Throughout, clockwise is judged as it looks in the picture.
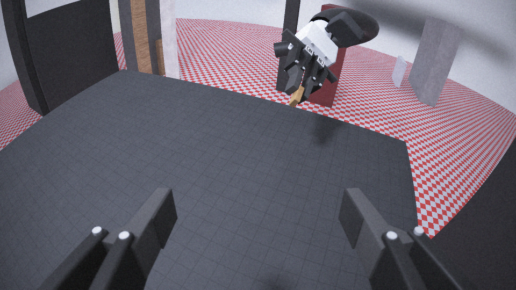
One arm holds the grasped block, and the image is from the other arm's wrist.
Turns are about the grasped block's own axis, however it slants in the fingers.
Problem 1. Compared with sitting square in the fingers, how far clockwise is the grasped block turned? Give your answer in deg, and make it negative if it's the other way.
-10.2
